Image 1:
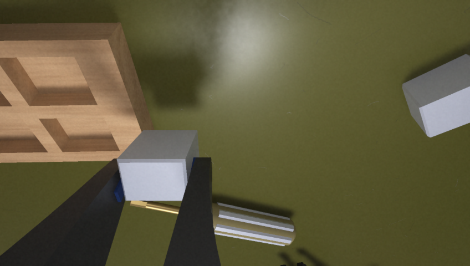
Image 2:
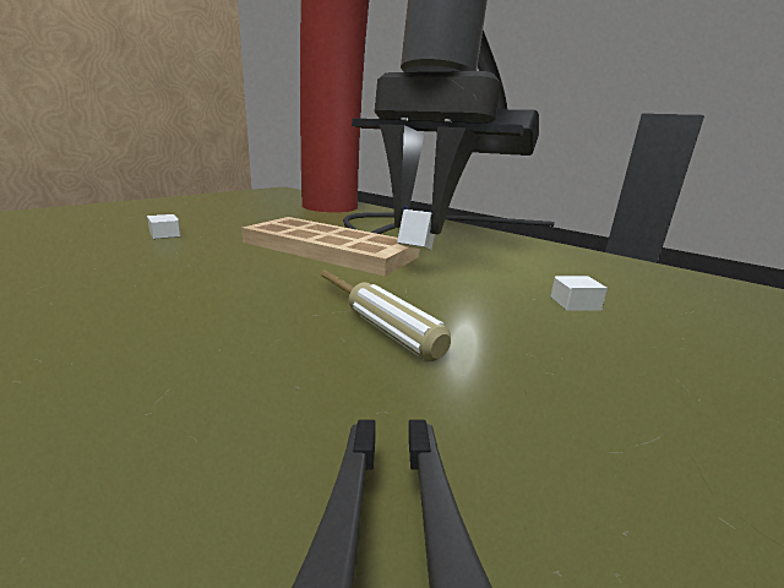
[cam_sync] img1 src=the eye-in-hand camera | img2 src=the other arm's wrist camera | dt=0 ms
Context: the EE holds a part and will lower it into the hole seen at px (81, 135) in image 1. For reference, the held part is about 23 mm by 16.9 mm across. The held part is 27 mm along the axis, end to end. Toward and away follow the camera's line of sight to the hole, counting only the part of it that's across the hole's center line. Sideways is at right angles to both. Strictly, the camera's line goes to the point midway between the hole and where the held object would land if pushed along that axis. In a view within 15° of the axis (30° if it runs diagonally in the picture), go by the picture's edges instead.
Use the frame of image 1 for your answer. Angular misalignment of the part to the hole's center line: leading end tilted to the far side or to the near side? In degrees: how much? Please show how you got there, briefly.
If it were straight, the part would be seen about 49° from end-on
It's seen about 30° from end-on
Its rear end leans 49 - 30 = 19° to the near side, so its leading end points to the far side
Final answer: far side, 19°
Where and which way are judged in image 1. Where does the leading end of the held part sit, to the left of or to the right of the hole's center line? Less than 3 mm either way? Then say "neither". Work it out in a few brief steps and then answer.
Leading end at [172, 147], hole at [81, 135]
Gap along the axis ≈ 8.1 mm
Pushed straight in, it lands at [175, 134]
Its miss has a component of 86.8 px right
Scale that way ≈ 2.33 px/mm
Offset = 86.8 / 2.33 = 37.3 mm
Final answer: right
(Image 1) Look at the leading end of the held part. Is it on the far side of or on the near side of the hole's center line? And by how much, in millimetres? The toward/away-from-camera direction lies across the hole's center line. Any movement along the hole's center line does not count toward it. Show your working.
Image 1: leading end at [172, 147], hole at [81, 135]
Image 2: leading end at [414, 247], hole at [367, 247]
Let g be the gap along the axis, d the offset away from image 1's camera, and s the offset to the right in image 1
s ≈ 37.2 mm
In image 1 it looks -10.4 mm out along the axis: 0.79 g + 0.6 d - 0.1 s = -10.4
In image 2 it looks 36.8 mm across the axis (right is positive): -0.87 d + 0.49 s = 36.8
Solving: g = 7.8 mm, d = -21.3 mm
Final answer: near side, 21.3 mm
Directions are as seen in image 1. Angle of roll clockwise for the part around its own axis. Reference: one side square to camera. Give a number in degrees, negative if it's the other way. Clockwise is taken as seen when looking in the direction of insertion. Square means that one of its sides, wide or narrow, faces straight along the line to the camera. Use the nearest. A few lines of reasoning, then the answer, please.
Across its leading end, its midline runs from [148, 147] to [196, 147]
Square to the camera, that would run from [150, 135] to [194, 158]
So it's rolled about 31° counterclockwise
Final answer: -31
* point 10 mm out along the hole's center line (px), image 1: [72, 152]
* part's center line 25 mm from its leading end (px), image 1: [155, 178]
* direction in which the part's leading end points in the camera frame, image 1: [0.01, -0.38, 0.92]
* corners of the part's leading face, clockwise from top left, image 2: [398, 243], [423, 247], [429, 250], [405, 246]
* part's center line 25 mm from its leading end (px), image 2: [420, 215]
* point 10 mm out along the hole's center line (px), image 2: [367, 235]
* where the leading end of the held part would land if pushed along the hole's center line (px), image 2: [413, 256]
